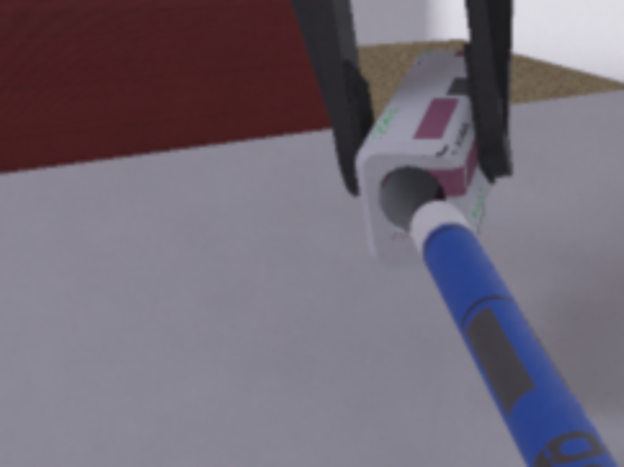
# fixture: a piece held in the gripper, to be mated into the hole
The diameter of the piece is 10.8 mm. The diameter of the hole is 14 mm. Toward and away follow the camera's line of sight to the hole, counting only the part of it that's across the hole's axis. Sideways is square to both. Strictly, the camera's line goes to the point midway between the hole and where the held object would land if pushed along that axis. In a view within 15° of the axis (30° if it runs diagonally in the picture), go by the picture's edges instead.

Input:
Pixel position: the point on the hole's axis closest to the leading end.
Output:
(400, 226)

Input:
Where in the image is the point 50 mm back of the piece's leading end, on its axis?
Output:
(497, 335)

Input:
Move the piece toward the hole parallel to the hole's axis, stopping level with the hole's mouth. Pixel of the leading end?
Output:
(447, 201)

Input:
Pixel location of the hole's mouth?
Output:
(412, 200)

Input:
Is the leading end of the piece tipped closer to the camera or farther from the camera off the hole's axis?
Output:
Farther

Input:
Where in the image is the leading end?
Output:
(437, 227)

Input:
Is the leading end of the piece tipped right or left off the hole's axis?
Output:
Left

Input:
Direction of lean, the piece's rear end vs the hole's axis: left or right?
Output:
Right

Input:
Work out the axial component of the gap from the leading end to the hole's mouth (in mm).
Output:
13.4 mm

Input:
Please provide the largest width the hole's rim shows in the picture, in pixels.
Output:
72 px

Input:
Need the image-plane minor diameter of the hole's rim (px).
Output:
63 px
